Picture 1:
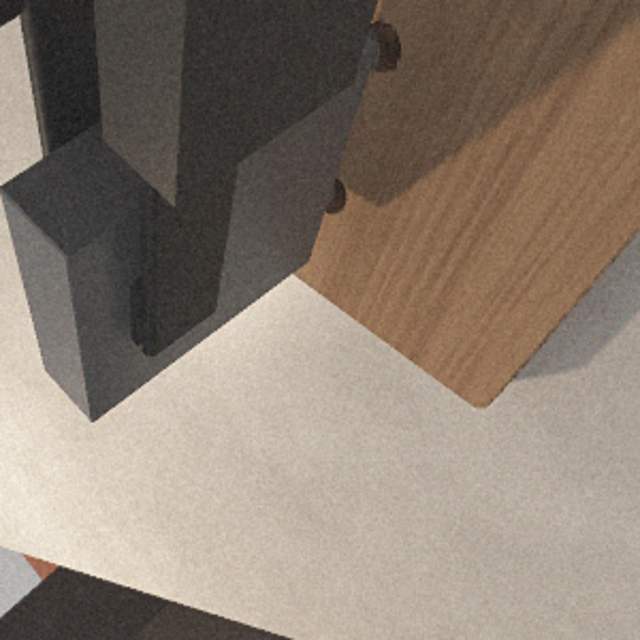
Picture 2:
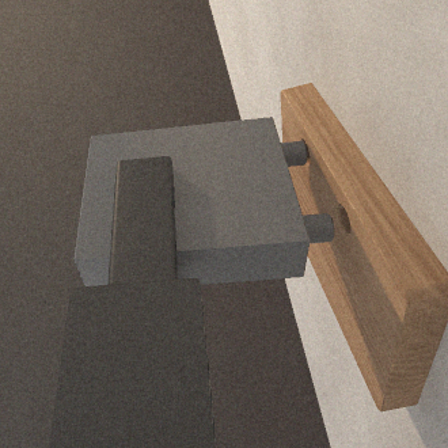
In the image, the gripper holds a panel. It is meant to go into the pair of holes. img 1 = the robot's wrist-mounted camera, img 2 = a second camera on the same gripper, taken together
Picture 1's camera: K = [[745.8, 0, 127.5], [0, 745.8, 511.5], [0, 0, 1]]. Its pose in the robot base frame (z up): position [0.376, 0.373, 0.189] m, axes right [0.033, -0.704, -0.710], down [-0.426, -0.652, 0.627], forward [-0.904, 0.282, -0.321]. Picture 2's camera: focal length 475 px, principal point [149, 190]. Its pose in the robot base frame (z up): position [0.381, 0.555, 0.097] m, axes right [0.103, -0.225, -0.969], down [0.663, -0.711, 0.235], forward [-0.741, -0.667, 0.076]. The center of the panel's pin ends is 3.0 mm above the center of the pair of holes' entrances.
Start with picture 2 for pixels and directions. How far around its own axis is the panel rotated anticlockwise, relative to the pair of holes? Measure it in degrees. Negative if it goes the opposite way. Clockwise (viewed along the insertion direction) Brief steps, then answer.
Across its leading end, its midline runs from [301, 145] to [334, 238]
Matched to the pair of holes, that would run from [301, 147] to [335, 236]
So it's rolled about 2° clockwise
Answer: -2
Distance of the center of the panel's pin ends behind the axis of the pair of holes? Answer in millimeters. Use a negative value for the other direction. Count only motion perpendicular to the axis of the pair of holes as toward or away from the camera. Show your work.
Picture 2: leading end at [316, 187], pair of holes at [323, 183]
Picture 1: leading end at [341, 122], pair of holes at [351, 128]
Let g be the gap along the axis, d the offset away from picture 2's camera, and s the offset downward in picture 2
s ≈ 0.8 mm
In picture 2 it looks 2.2 mm out along the axis: 0.96 g + 0.26 d = 2.2
In picture 1 it looks -2.3 mm across the axis (down is positive): 0.97 d + 0.22 s = -2.3
Solving: g = 3.0 mm, d = -2.6 mm
Answer: -2.6
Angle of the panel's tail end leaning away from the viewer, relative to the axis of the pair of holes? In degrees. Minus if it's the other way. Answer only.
1
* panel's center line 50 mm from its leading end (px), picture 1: [160, 250]
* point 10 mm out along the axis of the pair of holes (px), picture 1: [322, 150]
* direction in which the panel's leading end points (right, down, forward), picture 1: [0.77, -0.61, 0.19]
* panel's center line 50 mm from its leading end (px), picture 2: [166, 201]
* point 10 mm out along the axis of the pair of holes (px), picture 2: [293, 190]
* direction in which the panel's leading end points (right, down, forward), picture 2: [0.99, -0.09, -0.09]
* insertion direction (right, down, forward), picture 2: [0.97, -0.23, -0.08]
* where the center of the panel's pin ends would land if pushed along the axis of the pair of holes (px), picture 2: [325, 185]
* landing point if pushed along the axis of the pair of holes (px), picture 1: [350, 115]
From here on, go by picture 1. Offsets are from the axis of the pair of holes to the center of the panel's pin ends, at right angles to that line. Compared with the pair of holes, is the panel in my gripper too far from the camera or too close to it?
It's too close to the camera.
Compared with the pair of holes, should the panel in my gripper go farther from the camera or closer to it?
It should go farther from the camera.
